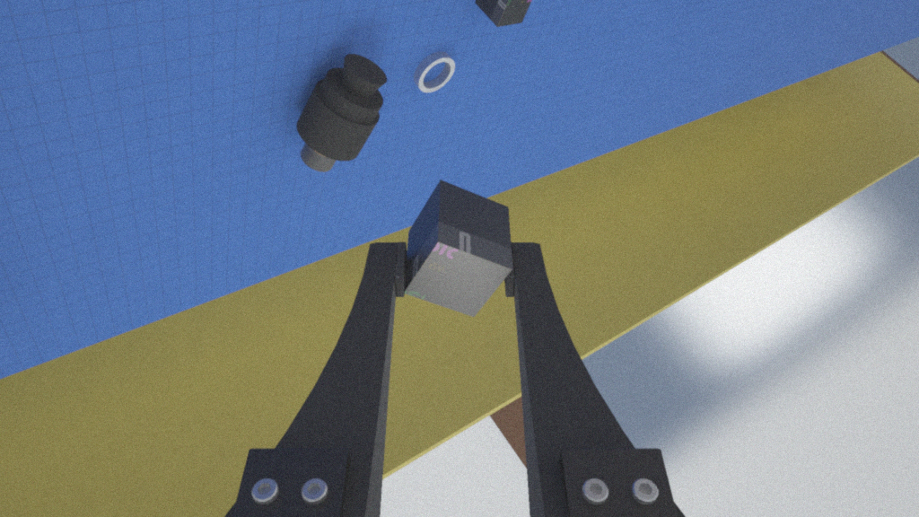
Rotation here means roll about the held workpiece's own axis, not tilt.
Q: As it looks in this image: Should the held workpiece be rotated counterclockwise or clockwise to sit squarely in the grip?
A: counterclockwise
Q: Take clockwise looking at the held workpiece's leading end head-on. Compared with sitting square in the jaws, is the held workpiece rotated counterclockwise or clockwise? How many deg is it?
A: counterclockwise, 27°
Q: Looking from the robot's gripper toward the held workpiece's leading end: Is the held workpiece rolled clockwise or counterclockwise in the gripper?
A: clockwise
